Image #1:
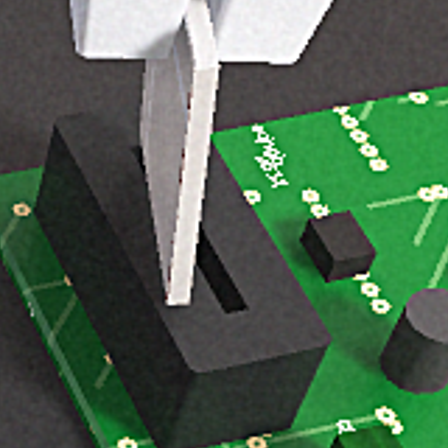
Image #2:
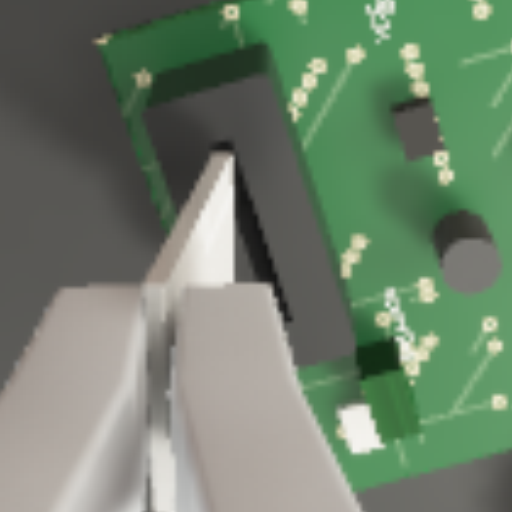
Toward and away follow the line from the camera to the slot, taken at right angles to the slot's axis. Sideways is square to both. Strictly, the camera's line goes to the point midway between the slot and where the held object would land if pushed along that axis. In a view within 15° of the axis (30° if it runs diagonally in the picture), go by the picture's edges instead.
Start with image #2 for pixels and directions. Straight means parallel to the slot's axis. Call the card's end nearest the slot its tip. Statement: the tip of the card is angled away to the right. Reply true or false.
true

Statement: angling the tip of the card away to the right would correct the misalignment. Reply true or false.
false

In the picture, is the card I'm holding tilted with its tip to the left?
No

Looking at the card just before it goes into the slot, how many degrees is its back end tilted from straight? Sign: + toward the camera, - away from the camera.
-2°

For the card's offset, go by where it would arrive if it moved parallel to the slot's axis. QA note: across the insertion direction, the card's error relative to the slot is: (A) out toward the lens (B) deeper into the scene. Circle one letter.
B

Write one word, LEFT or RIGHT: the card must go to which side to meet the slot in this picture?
RIGHT

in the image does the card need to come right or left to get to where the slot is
right

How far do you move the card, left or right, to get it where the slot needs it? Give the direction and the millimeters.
3.0 mm right

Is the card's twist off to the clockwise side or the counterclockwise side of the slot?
clockwise
